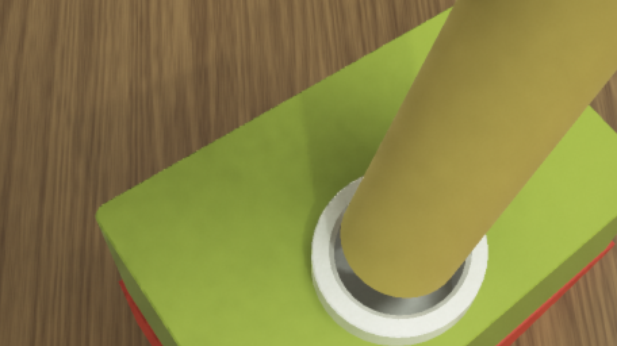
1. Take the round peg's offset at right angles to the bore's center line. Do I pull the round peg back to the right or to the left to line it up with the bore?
right
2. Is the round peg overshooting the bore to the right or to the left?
left
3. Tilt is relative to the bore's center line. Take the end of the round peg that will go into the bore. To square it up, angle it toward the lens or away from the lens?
Away from the lens
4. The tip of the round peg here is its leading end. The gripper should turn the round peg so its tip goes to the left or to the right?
So the tip goes to the right.
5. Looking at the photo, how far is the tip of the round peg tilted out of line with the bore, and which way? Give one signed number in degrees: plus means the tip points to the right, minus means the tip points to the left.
-10.0°
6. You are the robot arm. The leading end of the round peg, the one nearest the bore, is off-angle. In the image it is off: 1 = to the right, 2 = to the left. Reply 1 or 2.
2
